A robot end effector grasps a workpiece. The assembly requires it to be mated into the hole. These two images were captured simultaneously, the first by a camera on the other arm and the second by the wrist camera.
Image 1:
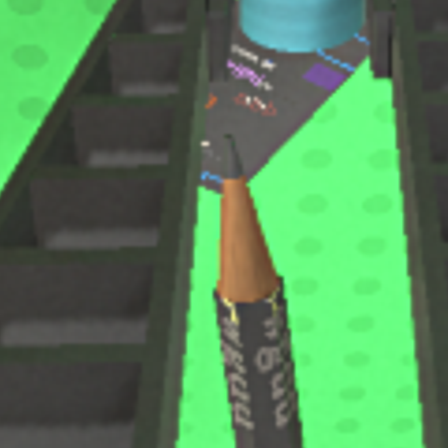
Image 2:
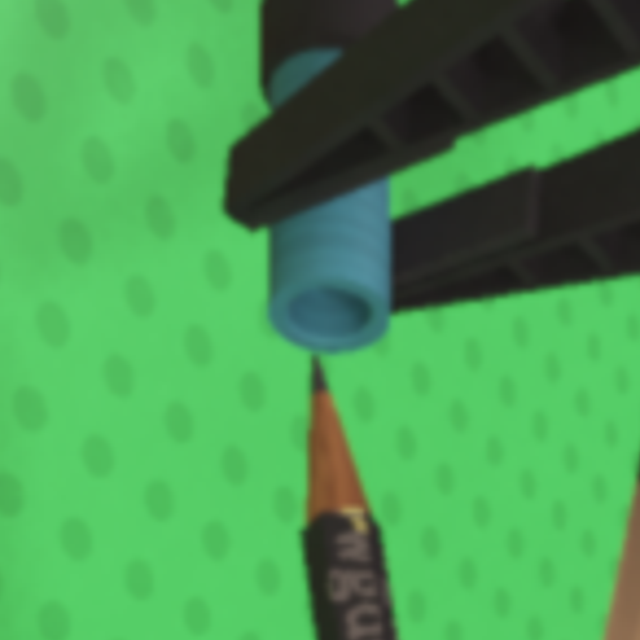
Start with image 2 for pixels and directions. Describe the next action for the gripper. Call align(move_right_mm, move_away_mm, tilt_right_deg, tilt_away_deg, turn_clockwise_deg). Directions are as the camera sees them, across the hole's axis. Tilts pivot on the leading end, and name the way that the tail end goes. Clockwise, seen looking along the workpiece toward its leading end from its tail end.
align(2.0, 12.2, -8, 0, 0)
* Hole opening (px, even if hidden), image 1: (302, 20)
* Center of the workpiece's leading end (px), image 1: (228, 135)
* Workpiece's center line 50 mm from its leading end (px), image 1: (267, 427)
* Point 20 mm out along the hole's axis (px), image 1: (305, 140)
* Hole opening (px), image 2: (329, 317)
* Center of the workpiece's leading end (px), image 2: (314, 357)
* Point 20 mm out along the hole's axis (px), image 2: (329, 446)
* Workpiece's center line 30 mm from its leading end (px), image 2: (346, 568)
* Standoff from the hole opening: 15 mm
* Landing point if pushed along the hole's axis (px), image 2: (314, 258)
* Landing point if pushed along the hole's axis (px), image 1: (223, 45)
